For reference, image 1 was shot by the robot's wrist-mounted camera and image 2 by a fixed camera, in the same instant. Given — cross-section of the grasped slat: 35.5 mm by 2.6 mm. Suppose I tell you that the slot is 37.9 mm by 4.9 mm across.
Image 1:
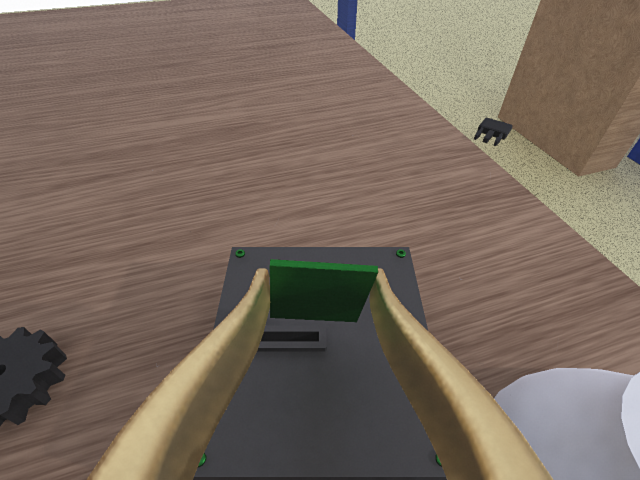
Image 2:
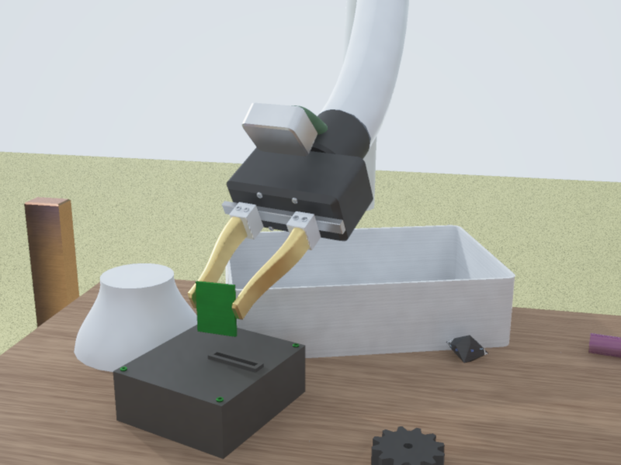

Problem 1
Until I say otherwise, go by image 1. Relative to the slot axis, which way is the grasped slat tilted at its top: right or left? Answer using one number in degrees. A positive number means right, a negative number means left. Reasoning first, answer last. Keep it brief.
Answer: Lower end at [313, 317]
30 mm back along its center line: [321, 280]
If it were straight, that would be at [312, 270]
The difference has a component of 7.3 px right
At about 2.86 px/mm, that's 7.3 / 2.86 = 2.6 mm
Its top leans asin(2.6 / 30) = 5° that way, so its lower end points left
Answer: 5

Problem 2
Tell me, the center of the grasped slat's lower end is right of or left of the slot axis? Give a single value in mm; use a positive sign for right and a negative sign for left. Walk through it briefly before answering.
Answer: Lower end at [313, 317], slot at [276, 336]
Gap along the axis ≈ 16.3 mm
Pushed straight in, it lands at [314, 337]
Its miss has a component of 37.7 px right
Scale that way ≈ 2.27 px/mm
Offset = 37.7 / 2.27 = 16.6 mm
Answer: 16.6

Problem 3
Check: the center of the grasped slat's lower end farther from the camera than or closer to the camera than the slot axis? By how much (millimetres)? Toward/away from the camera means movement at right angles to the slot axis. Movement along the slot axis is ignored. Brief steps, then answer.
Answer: Image 1: lower end at [313, 317], slot at [276, 336]
Image 2: lower end at [217, 333], slot at [235, 358]
Let g be the gap along the axis, d the offset away from image 1's camera, and s the offset to the right in image 1
s ≈ 16.6 mm
In image 1 it looks 4.5 mm out along the axis: 0.5 g + 0.86 d - 0.08 s = 4.5
In image 2 it looks 19.2 mm out along the axis: 0.9 g - 0.39 d + 0.21 s = 19.2
Solving: g = 16.3 mm, d = -2.7 mm
Answer: 2.7 mm closer

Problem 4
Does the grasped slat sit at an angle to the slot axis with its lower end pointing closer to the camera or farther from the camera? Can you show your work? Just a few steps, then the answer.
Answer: Lower end at [313, 317]
30 mm back along its center line: [321, 280]
If it were straight, that would be at [312, 270]
The difference has a component of 9.4 px closer to the camera
At about 2.25 px/mm, that's 9.4 / 2.25 = 4.2 mm
Its top leans asin(4.2 / 30) = 8° that way, so its lower end points farther from the camera
Answer: farther
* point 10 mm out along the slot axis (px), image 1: [274, 324]
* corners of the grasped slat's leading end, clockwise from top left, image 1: [270, 312], [356, 316], [356, 322], [270, 318]
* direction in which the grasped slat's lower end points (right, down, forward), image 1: [-0.10, 0.60, 0.80]
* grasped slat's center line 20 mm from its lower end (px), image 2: [216, 308]
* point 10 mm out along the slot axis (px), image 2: [235, 346]
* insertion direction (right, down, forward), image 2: [0.00, 0.96, 0.29]
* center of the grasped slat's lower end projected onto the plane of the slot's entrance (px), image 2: [217, 353]

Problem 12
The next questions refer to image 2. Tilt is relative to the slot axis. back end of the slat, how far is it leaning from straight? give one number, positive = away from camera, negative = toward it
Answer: +9°

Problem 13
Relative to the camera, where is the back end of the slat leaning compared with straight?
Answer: Away from the camera
